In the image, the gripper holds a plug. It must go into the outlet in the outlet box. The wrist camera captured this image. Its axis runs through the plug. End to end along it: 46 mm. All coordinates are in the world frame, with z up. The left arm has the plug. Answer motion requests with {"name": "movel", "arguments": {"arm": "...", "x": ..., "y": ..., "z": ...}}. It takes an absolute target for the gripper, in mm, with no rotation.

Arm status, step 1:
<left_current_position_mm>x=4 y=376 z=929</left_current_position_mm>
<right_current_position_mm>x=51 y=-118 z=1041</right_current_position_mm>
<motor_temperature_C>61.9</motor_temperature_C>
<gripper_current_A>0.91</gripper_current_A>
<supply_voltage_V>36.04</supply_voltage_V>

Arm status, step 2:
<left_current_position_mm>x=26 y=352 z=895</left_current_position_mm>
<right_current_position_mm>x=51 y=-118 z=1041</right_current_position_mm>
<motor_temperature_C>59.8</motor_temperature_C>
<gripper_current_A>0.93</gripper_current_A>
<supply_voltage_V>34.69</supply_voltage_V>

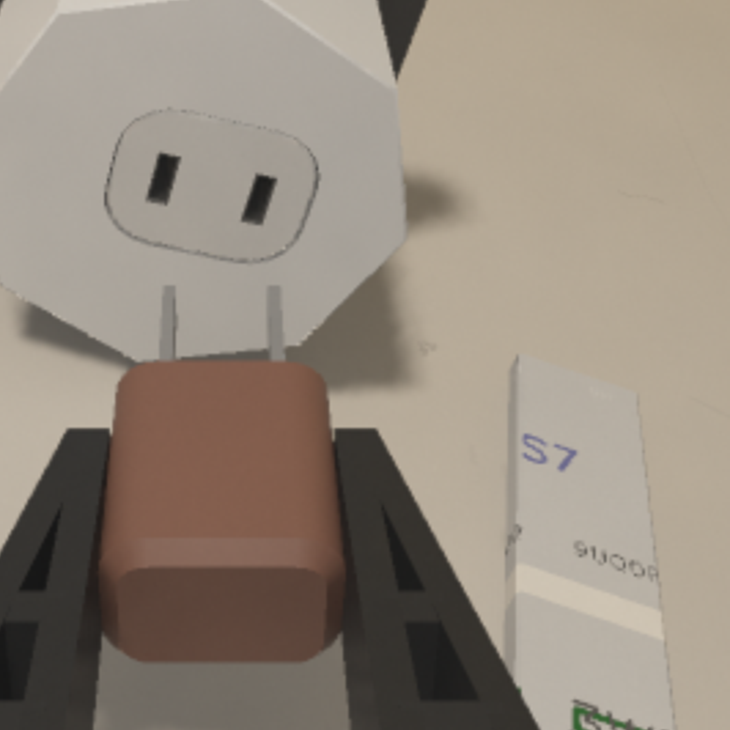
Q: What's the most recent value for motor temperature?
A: 59.8 C

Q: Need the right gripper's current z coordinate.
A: 1041

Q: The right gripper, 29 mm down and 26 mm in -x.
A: {"name": "movel", "arguments": {"arm": "right", "x": 25, "y": -118, "z": 1012}}

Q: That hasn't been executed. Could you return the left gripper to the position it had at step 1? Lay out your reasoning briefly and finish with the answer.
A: Now at x=26 y=352 z=895
Move by x=-22 y=24 z=34
x: 26 - 22 = 4
y: 352 + 24 = 376
z: 895 + 34 = 929
Answer: {"name": "movel", "arguments": {"arm": "left", "x": 4, "y": 376, "z": 929}}
